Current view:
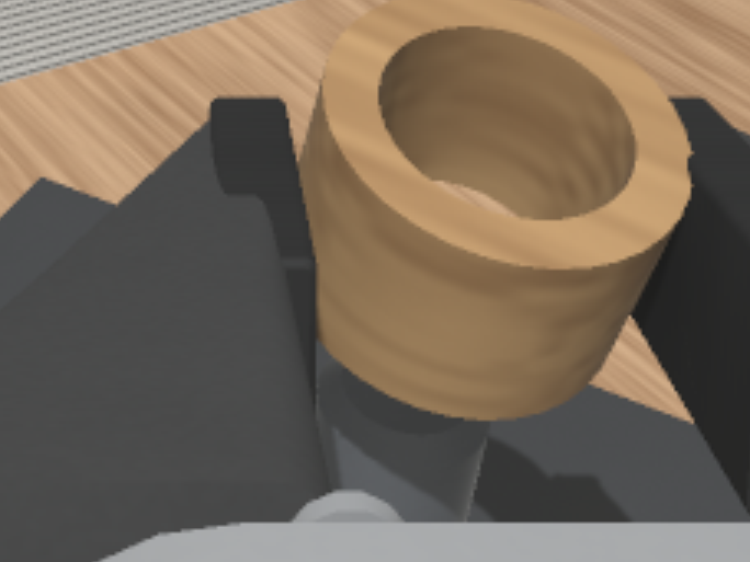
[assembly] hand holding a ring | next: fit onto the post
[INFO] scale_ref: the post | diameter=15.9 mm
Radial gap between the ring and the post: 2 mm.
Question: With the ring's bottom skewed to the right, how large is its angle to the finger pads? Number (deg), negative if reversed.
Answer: -8
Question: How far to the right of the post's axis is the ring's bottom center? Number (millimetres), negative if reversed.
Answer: 1.3
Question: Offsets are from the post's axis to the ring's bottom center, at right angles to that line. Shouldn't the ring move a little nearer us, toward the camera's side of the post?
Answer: No
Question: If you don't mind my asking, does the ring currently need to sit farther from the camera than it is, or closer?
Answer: farther
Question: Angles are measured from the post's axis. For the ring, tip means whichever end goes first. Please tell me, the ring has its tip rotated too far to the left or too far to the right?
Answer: Too far to the left.
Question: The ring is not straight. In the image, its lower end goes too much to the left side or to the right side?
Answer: left
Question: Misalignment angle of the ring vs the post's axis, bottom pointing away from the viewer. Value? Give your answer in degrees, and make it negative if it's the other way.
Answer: 11
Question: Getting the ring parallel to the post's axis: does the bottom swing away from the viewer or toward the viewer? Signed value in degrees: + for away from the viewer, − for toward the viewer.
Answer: -11
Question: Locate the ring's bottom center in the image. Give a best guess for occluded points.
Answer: [446, 270]
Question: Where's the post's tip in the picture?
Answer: [406, 385]
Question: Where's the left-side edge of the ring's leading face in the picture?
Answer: [284, 216]
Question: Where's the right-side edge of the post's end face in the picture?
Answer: [471, 403]
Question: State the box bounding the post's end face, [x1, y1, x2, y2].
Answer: [341, 340, 471, 434]
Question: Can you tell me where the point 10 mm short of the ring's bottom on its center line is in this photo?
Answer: [477, 191]
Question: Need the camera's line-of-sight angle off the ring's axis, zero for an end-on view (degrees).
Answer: 42°
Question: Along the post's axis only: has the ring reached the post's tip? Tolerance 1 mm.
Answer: no
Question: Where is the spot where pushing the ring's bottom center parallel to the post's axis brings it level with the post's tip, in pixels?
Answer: [414, 418]
